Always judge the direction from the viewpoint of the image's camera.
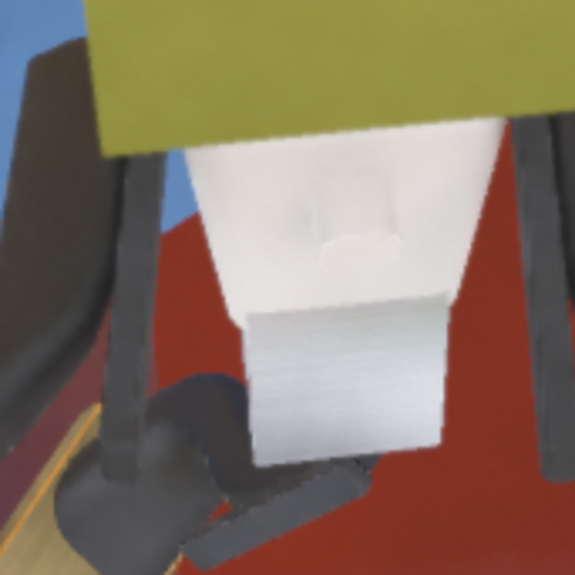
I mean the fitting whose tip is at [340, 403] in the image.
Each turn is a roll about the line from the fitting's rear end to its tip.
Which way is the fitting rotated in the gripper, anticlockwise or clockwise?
Anticlockwise
